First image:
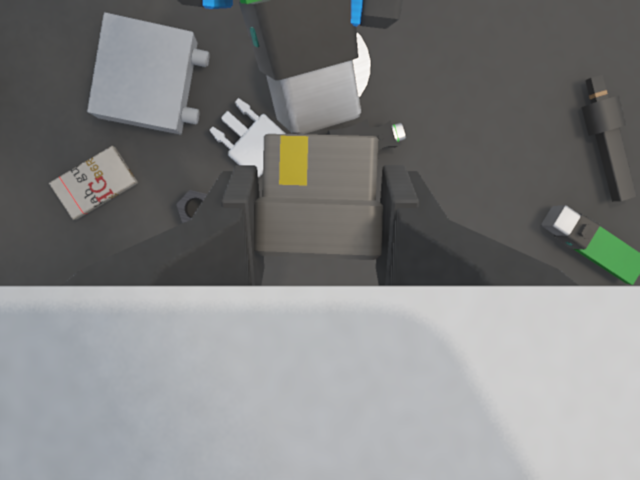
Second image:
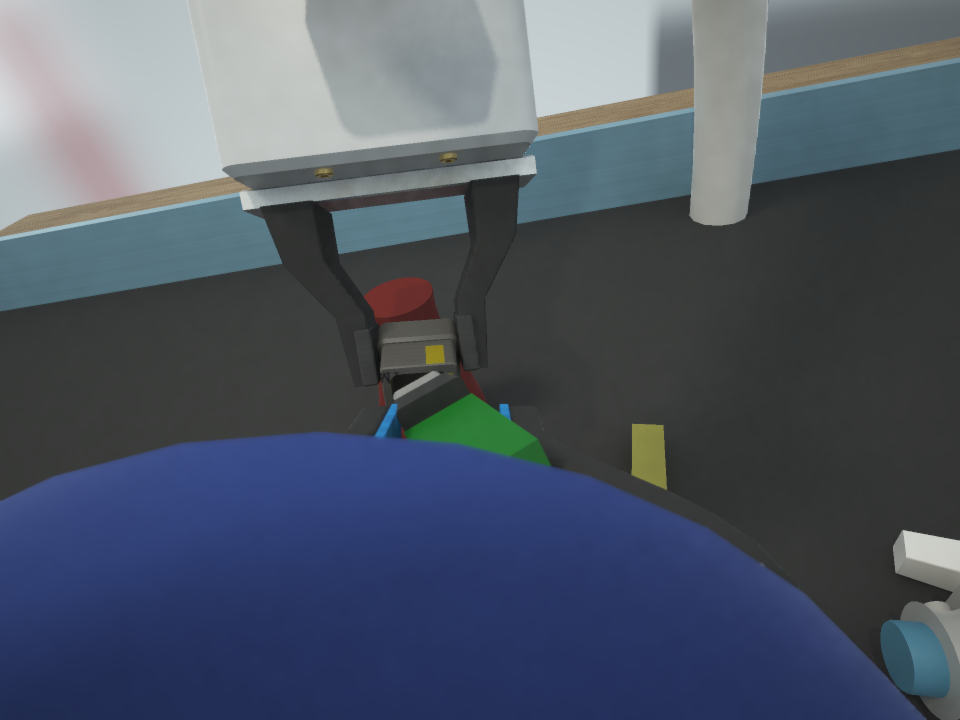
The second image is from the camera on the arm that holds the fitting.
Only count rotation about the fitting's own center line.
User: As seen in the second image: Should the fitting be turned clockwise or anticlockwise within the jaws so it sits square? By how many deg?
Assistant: 27 deg clockwise

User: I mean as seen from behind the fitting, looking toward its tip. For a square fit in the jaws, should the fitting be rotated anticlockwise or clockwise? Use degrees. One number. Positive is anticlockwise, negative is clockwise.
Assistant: -27

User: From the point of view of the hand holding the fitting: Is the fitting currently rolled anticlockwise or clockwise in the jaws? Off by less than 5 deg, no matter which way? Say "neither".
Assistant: Anticlockwise

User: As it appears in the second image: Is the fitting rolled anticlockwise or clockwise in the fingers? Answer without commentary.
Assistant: Anticlockwise
